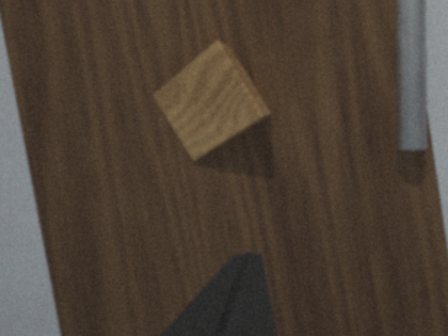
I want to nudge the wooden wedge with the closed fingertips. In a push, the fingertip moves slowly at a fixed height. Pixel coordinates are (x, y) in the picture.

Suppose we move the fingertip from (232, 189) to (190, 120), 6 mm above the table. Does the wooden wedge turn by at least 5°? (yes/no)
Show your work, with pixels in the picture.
In the picture, it goes mostly up.
The center of mass is at (219, 97).
The push's line passes left of the center of mass.
Pushing up, left of the center of mass, turns it clockwise.
Answer: yes
